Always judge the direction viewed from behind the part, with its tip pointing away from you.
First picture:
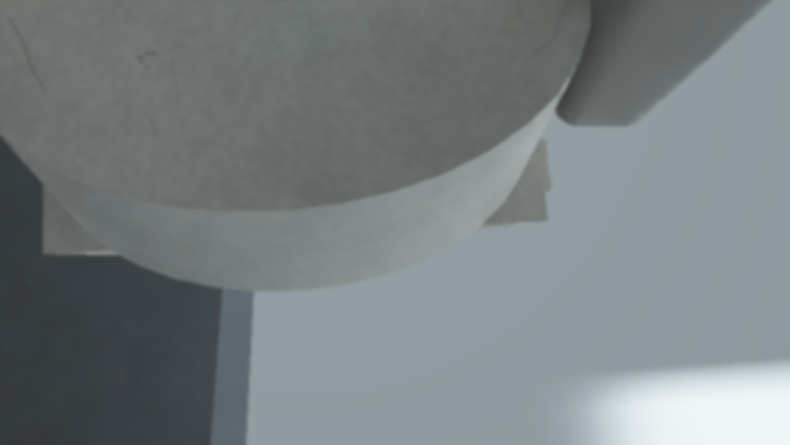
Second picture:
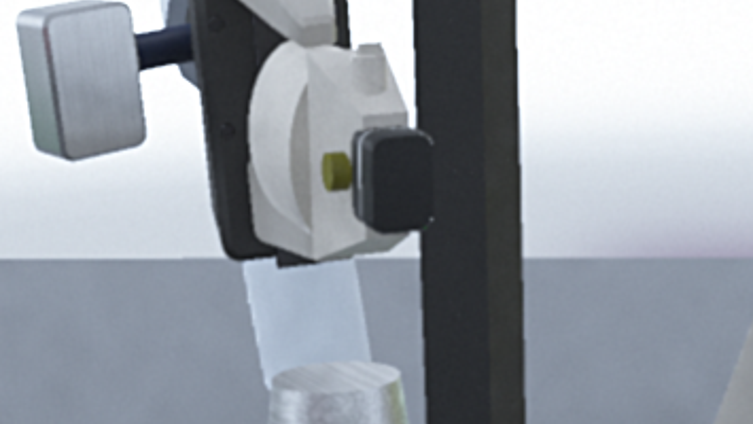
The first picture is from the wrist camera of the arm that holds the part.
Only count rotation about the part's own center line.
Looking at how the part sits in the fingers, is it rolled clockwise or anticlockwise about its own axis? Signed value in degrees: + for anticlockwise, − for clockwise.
+3
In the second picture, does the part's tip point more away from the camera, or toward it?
toward
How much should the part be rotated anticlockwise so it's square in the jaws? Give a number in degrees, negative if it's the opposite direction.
-3
